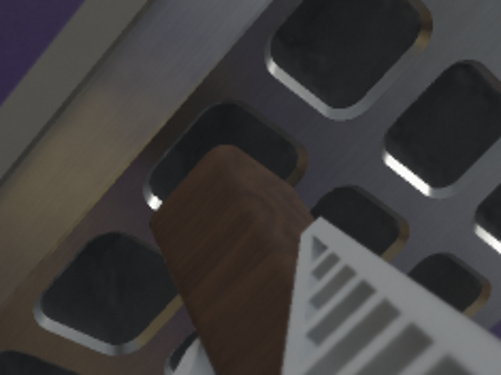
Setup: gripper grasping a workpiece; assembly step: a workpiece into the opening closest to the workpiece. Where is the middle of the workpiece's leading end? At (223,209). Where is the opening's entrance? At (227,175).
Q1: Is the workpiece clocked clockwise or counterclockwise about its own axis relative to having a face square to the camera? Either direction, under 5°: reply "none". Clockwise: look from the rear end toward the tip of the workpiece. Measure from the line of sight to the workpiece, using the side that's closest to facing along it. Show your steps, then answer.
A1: Across its tip, its midline runs from (185,250) to (262,167)
Square to the camera, that would run from (172,237) to (274,181)
So it's rolled about 23° counterclockwise
Final answer: counterclockwise
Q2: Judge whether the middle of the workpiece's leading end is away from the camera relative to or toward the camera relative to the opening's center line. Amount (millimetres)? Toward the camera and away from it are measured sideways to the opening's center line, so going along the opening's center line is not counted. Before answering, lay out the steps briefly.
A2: Tip at (223,209), opening at (227,175)
Gap along the axis ≈ 16.7 mm
Pushed straight in, it lands at (202,167)
Its miss has a component of 18.6 px toward the camera
Scale that way ≈ 3.6 px/mm
Offset = 18.6 / 3.6 = 5.2 mm
Final answer: 5.2 mm toward
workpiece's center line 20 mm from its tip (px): (255,265)
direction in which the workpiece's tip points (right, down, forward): [-0.37, -0.59, 0.72]
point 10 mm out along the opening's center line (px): (240,200)
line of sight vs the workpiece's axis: 38°
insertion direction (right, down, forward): [-0.34, -0.61, 0.72]
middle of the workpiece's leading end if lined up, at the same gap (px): (249,217)
